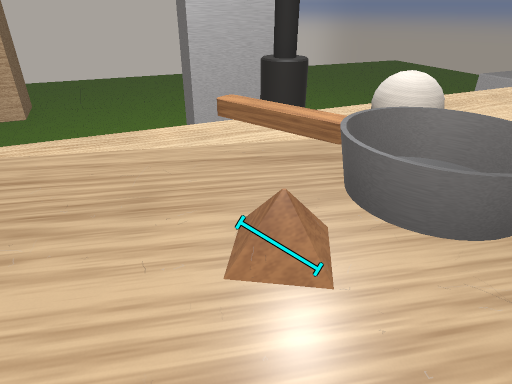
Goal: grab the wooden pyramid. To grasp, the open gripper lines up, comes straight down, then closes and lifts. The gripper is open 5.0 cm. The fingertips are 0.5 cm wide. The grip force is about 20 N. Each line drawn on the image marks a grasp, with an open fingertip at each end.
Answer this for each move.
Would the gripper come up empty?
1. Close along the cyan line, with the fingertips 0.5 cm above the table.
Yes.
